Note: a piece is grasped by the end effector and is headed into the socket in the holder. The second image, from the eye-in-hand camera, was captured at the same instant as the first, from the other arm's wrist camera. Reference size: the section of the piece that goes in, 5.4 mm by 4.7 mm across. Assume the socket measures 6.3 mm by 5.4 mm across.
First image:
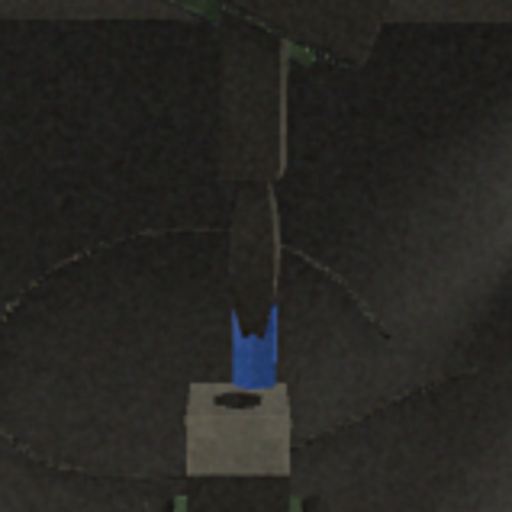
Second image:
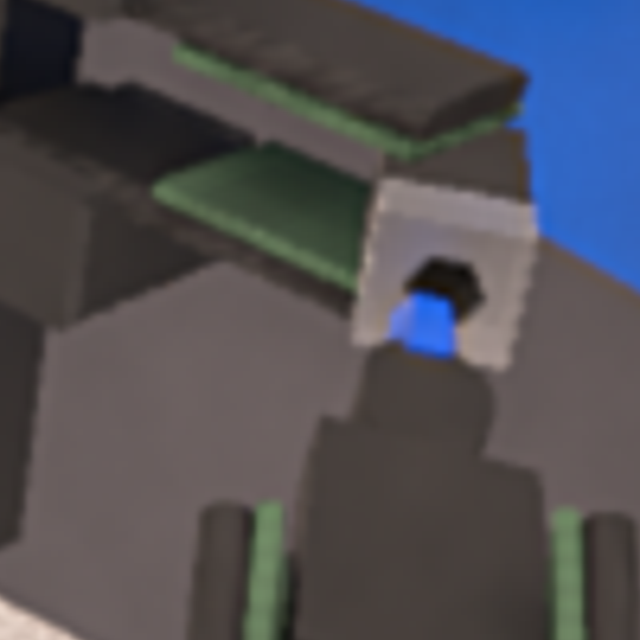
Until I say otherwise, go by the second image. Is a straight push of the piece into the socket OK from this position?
No. Roll the piece 5 degrees anticlockwise, as seen from its tail end. Shift the piece 2 mm to the right and 2 mm toward the viewer. Then slide it straight in.
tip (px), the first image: (254, 383)
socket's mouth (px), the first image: (238, 399)
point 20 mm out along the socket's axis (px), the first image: (238, 225)
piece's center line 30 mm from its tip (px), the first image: (256, 106)
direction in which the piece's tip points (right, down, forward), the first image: [0.00, 0.94, 0.34]
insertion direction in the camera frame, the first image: [0.00, 0.94, 0.34]
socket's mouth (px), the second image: (443, 291)
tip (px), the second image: (423, 322)
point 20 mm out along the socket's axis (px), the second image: (443, 416)
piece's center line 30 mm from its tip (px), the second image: (417, 530)
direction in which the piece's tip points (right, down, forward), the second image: [0.02, -0.48, 0.88]
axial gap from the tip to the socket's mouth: 2 mm
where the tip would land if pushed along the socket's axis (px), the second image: (423, 309)
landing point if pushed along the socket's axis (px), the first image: (254, 403)
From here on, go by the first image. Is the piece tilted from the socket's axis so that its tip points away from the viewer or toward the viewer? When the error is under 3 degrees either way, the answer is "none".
none
